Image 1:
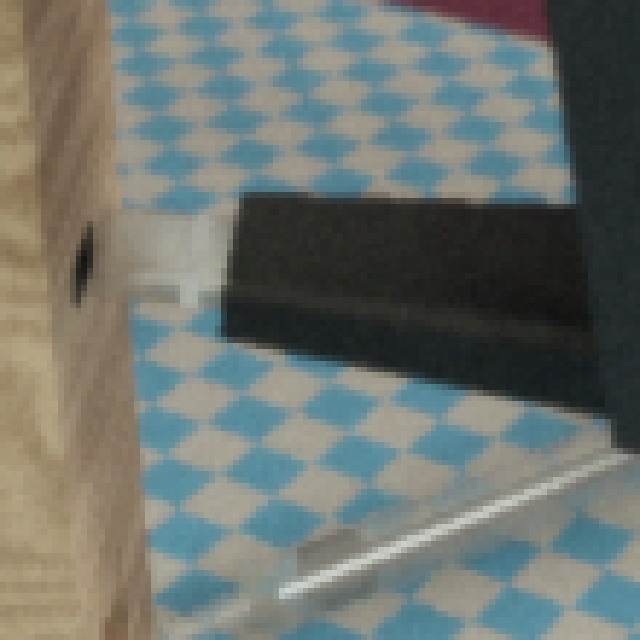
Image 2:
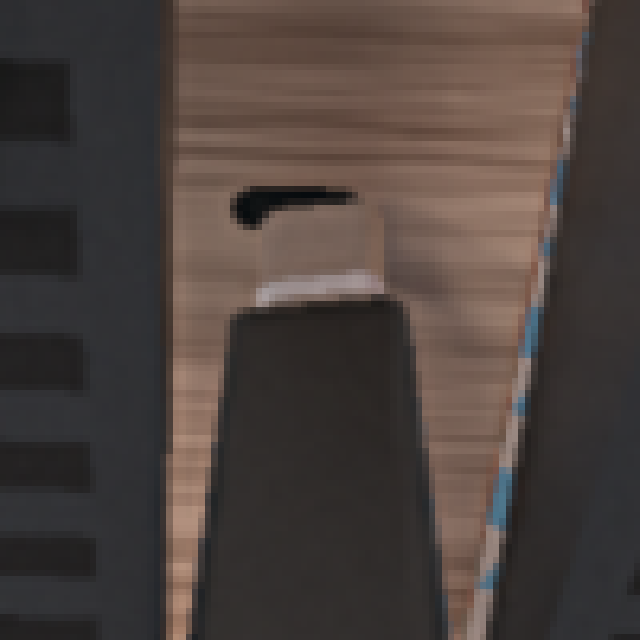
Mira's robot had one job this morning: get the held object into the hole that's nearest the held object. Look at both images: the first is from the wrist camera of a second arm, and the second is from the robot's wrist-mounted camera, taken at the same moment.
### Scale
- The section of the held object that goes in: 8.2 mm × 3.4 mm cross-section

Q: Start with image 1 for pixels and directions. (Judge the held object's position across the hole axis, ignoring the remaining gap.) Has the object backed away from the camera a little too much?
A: Yes

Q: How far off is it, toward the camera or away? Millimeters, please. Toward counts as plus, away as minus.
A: -1.1 mm

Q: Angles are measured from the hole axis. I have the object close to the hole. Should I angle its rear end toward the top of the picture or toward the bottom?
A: Top

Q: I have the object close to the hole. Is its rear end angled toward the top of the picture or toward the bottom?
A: Bottom

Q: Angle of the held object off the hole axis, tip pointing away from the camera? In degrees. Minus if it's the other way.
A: -3

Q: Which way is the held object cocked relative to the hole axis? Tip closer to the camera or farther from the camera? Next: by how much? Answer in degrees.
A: closer, 3°

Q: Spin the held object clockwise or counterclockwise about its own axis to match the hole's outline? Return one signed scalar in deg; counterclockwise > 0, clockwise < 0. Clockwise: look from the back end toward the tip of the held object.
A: -12

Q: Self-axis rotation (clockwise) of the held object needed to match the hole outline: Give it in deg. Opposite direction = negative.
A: 12
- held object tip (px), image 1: [109, 249]
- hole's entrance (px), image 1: [83, 266]
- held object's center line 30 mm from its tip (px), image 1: [518, 299]
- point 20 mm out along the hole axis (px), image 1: [357, 272]
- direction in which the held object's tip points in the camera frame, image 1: [-0.99, -0.12, 0.08]
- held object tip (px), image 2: [321, 222]
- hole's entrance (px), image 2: [297, 209]
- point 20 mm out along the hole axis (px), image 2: [298, 438]
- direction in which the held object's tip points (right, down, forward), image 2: [0.01, -0.91, 0.42]
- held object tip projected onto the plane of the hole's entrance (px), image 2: [321, 204]
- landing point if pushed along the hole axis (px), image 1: [86, 249]
